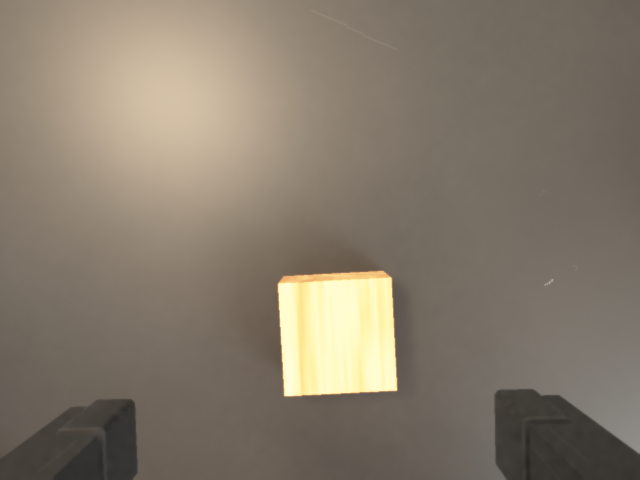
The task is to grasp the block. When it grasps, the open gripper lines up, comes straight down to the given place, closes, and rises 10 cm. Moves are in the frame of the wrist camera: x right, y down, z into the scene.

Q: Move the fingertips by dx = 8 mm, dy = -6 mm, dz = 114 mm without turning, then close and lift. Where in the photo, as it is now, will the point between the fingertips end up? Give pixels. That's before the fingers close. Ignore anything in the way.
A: [335, 326]

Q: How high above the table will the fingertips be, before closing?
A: 19 mm

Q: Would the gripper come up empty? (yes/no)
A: no

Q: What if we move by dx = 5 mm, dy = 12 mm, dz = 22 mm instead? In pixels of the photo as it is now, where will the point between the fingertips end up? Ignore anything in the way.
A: [334, 446]

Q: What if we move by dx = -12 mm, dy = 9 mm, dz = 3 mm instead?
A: [264, 464]

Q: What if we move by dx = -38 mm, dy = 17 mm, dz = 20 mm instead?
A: [175, 467]

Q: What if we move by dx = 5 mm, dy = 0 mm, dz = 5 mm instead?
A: [334, 425]

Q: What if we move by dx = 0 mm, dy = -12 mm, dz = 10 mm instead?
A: [315, 370]

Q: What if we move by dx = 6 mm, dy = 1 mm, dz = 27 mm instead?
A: [338, 403]
